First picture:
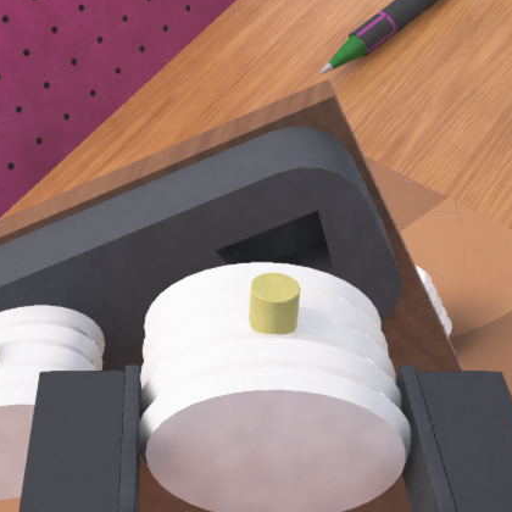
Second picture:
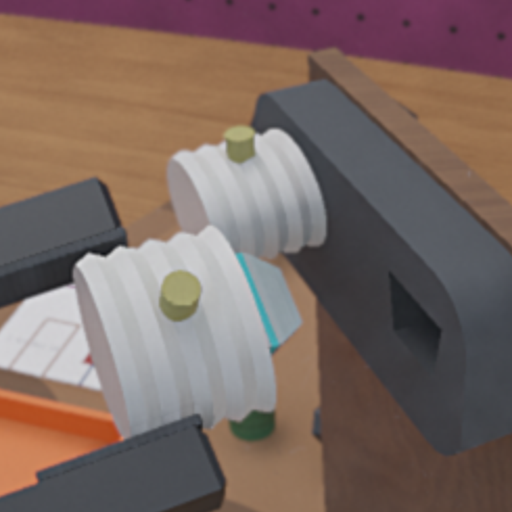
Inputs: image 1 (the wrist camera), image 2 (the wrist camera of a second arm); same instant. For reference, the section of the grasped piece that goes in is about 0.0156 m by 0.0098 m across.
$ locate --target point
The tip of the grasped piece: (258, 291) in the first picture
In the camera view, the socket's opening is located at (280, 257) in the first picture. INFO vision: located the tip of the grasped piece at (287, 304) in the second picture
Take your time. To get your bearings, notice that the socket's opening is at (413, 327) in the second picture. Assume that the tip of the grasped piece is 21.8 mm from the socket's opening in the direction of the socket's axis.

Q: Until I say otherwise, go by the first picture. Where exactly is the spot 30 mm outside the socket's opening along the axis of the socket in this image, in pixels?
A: (301, 393)
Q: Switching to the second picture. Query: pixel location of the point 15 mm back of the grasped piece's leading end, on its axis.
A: (194, 329)
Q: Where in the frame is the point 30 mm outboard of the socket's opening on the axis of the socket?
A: (243, 381)
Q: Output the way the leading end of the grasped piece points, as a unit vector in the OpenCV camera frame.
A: [0.87, -0.22, 0.43]
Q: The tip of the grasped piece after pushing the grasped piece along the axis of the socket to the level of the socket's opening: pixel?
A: (414, 266)
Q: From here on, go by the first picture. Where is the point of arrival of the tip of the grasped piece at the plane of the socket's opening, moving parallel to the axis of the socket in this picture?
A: (248, 202)
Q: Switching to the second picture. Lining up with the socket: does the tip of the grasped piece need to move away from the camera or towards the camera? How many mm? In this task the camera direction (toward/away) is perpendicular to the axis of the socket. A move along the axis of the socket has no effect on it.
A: 8 mm away
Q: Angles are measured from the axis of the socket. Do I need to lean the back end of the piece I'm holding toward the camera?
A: No.
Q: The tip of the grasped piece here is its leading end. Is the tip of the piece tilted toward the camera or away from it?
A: away
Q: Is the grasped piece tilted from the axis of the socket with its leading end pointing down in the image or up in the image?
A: Down
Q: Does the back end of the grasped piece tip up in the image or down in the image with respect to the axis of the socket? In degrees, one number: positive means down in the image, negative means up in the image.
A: -1.7
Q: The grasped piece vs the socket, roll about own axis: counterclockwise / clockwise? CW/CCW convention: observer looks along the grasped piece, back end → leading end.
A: Clockwise
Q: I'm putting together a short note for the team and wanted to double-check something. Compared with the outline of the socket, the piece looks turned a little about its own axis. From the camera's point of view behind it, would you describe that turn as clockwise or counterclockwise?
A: Clockwise
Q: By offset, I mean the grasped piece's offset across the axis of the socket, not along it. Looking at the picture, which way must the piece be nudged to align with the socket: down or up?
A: Down
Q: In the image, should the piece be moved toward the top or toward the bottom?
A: Bottom
